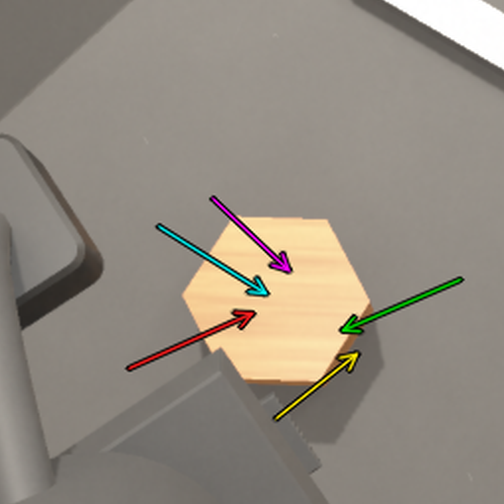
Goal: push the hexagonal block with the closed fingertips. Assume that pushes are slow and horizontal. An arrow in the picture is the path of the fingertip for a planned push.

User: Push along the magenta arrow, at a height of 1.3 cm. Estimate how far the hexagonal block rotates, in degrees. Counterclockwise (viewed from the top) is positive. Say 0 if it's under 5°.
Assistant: -22
